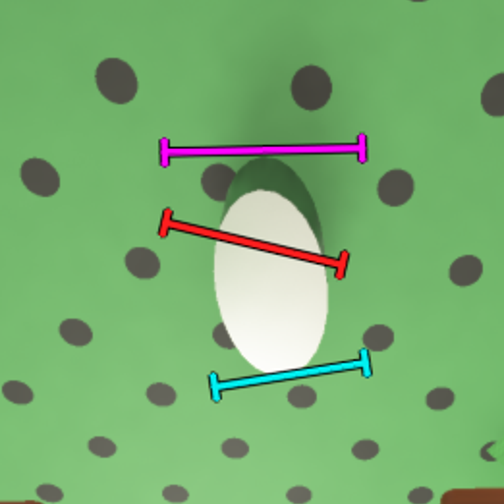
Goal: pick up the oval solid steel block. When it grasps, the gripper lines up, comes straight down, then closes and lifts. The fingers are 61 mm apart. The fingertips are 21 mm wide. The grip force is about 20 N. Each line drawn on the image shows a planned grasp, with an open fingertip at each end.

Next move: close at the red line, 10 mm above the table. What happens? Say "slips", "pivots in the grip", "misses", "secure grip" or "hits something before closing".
secure grip
